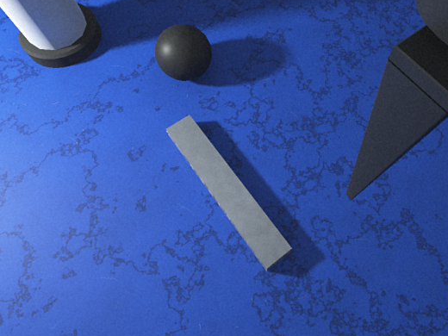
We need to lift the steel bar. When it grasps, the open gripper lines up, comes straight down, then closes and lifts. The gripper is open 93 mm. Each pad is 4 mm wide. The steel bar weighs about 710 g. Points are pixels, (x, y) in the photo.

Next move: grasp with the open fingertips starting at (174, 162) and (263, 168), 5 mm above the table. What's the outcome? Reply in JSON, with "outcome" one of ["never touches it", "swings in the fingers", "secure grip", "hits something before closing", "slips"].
{"outcome": "swings in the fingers"}
